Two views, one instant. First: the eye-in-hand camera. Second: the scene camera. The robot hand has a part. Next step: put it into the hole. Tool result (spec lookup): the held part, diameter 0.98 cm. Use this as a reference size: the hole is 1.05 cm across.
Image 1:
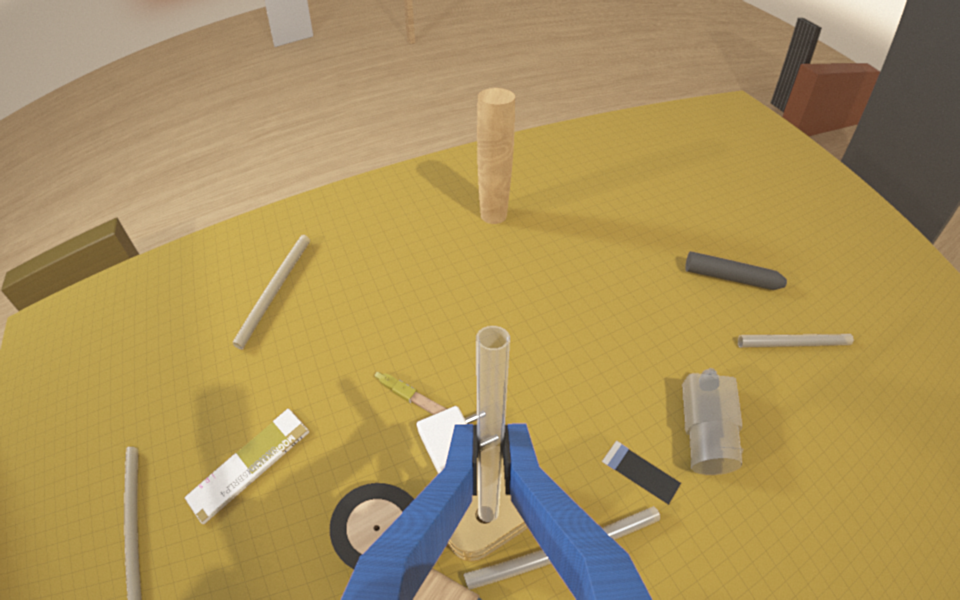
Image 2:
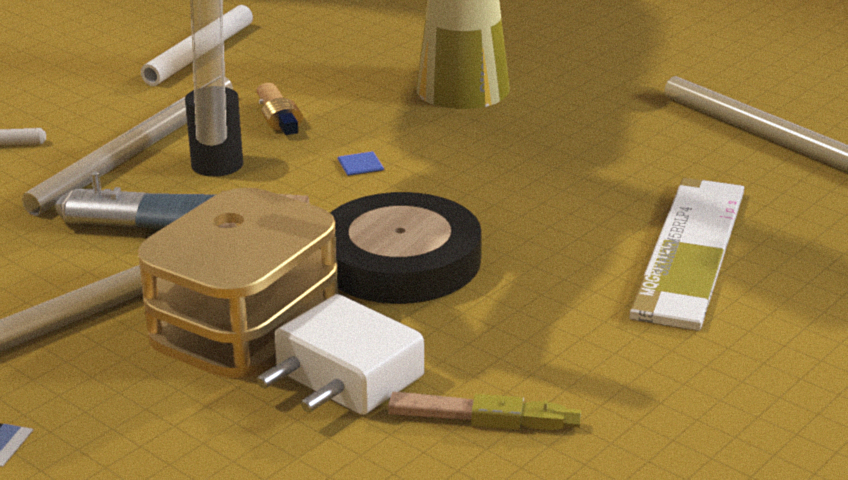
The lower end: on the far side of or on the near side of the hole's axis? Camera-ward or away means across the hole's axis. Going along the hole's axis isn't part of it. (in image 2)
Far side
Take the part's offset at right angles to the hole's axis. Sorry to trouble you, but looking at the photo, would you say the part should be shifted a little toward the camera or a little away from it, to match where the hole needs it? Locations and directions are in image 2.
toward
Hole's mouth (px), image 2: (228, 220)
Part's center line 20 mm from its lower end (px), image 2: (209, 84)
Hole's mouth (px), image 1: (484, 514)
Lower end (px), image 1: (488, 512)
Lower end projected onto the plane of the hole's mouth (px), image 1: (487, 526)
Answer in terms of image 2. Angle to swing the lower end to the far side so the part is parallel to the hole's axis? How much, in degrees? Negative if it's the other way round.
-9
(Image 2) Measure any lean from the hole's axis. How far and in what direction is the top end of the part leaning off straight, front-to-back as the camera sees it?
9° toward the camera
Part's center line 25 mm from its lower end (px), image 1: (489, 490)
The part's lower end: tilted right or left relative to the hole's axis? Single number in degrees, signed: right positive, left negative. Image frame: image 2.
-2
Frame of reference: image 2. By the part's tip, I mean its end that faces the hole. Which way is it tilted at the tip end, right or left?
left
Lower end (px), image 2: (211, 136)
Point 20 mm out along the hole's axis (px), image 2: (223, 166)
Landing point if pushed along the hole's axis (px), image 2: (218, 212)
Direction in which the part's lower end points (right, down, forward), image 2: [-0.05, 0.78, 0.62]
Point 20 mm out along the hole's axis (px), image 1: (485, 505)
